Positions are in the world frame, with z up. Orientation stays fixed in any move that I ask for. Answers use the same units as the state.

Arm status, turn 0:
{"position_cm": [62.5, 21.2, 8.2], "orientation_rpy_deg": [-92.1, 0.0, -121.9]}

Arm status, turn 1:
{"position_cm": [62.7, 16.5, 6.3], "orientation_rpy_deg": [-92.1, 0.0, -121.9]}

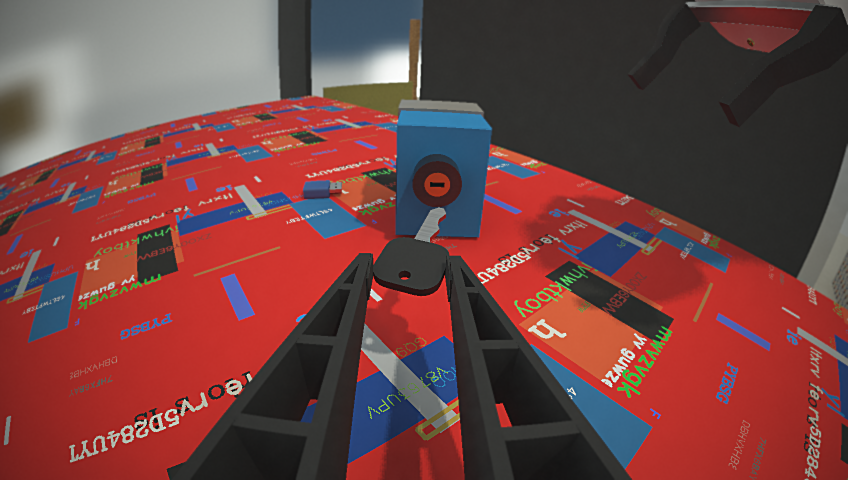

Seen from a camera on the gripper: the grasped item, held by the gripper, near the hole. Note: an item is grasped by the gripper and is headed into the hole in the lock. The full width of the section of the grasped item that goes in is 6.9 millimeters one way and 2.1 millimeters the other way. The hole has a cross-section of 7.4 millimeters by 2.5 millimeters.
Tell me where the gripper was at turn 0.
[62.5, 21.2, 8.2]
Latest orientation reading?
[-92.1, 0.0, -121.9]
